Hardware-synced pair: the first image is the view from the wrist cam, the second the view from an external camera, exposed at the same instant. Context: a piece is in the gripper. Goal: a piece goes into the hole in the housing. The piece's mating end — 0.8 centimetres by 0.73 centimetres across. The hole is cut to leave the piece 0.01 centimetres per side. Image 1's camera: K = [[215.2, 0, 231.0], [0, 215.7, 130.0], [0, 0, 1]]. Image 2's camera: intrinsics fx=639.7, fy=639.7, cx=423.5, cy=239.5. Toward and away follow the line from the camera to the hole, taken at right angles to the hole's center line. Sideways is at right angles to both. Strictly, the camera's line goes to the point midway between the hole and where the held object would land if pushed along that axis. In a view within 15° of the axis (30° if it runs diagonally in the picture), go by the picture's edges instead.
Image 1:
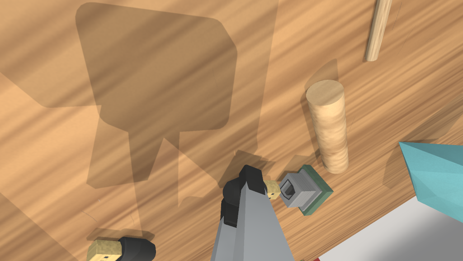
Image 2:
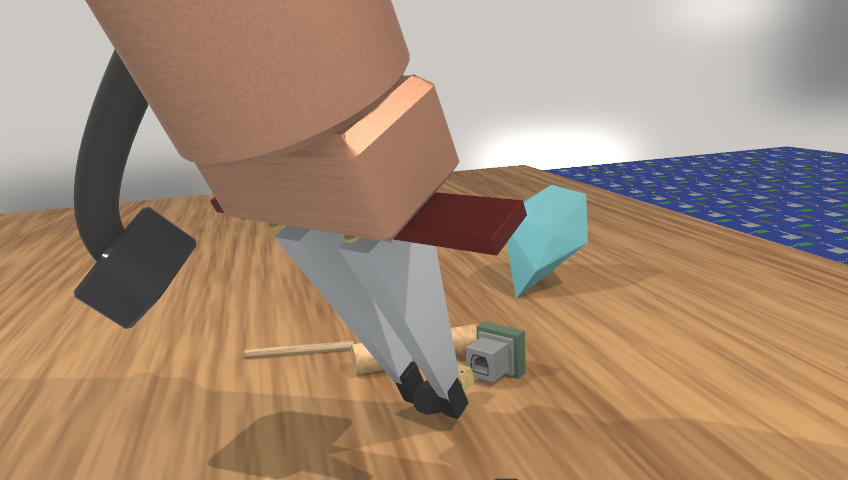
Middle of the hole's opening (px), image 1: (287, 190)
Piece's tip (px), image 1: (275, 190)
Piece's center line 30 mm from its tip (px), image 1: (230, 191)
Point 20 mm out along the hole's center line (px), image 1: (262, 190)
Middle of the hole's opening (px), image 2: (479, 364)
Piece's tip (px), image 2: (466, 373)
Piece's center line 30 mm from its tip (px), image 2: (424, 402)
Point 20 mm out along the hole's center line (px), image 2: (453, 382)
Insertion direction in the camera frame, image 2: [0.61, -0.23, 0.75]
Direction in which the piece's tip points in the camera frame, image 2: [0.61, -0.23, 0.76]
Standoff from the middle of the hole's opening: 1.0 cm
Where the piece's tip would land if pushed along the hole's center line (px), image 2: (479, 364)
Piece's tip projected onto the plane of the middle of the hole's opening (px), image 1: (287, 190)
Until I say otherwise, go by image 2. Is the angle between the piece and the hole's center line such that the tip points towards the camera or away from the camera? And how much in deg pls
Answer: 0°
